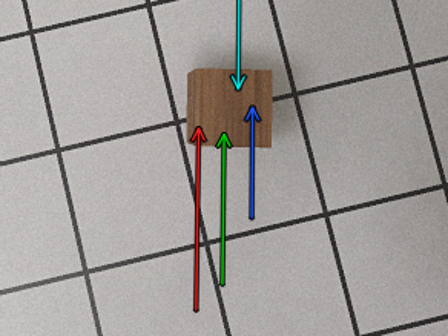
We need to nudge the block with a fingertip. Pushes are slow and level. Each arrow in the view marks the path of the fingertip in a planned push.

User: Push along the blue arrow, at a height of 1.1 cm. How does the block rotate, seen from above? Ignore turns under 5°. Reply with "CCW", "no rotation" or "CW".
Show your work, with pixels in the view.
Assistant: The push goes from (251, 217) to (252, 107).
In the view, it goes mostly up.
The center of mass is at (226, 108).
The push's line passes right of the center of mass.
Pushing up, right of the center of mass, turns it counterclockwise.
Answer: CCW
